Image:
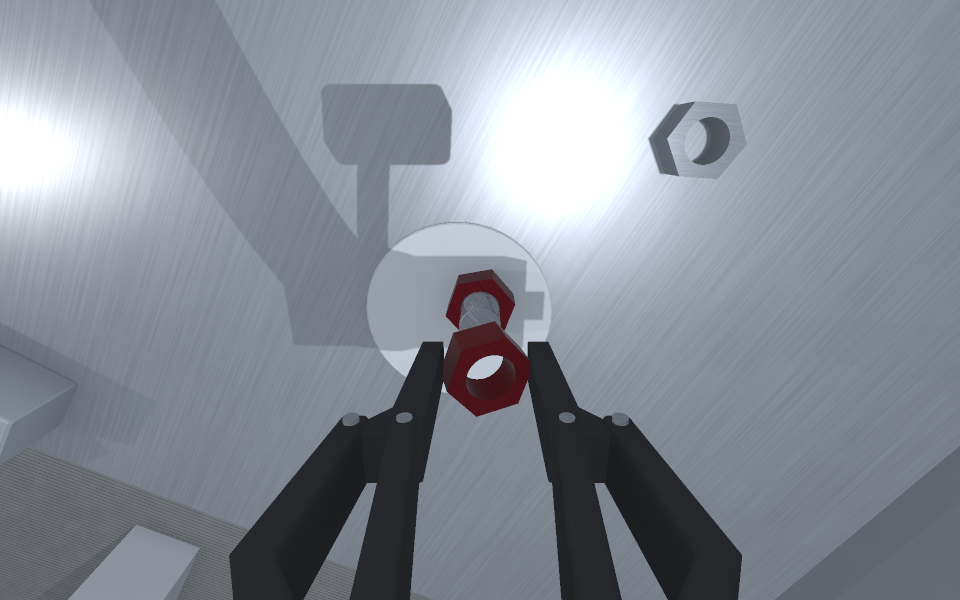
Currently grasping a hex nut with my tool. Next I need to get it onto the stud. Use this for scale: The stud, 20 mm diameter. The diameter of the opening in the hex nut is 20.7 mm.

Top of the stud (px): [479, 327]
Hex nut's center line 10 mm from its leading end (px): [486, 369]
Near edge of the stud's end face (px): [480, 309]
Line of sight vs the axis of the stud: 24°
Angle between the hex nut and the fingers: 15°
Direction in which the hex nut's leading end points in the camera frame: [-0.26, -0.34, 0.90]
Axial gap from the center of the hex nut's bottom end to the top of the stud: 17 mm
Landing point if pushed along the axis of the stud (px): [481, 340]
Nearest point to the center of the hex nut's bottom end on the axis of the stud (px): [479, 344]

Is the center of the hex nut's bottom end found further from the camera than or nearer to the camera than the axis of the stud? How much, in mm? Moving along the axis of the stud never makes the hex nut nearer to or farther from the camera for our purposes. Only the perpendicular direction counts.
Further, 7 mm

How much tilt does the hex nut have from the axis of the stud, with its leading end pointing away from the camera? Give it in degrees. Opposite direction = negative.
0

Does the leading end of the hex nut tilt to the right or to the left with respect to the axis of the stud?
Left
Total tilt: 15°
